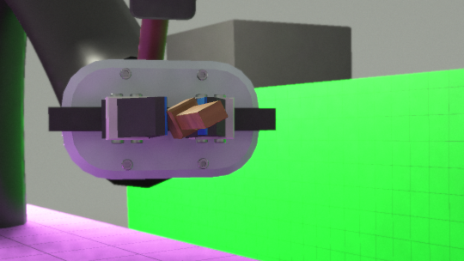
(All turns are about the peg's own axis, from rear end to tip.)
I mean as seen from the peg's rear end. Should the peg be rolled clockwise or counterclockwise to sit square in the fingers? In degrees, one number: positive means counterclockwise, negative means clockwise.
27
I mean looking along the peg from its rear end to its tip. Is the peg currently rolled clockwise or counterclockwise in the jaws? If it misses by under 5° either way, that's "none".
Clockwise
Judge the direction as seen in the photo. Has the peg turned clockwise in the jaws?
No
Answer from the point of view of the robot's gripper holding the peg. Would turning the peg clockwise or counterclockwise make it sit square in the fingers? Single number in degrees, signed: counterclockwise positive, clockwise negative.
27
